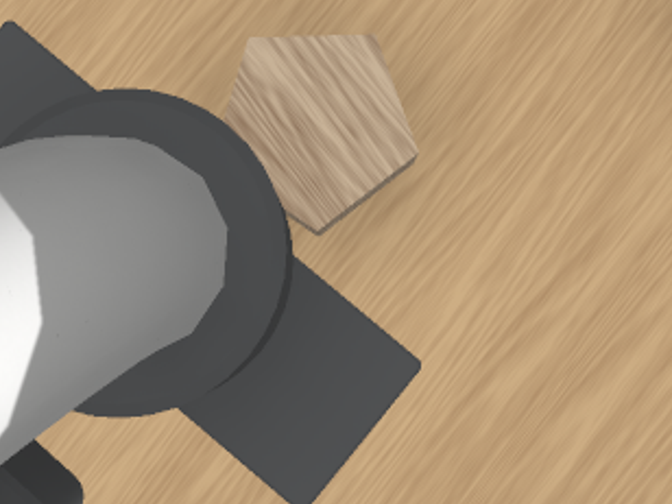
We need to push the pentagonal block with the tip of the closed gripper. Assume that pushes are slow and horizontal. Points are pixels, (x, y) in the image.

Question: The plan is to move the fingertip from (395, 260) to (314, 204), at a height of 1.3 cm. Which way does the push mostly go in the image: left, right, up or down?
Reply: left

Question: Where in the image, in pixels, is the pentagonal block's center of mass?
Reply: (315, 129)

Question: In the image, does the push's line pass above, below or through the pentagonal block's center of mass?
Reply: Below it

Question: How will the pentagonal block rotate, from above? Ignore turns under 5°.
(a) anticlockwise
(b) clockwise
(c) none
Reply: b
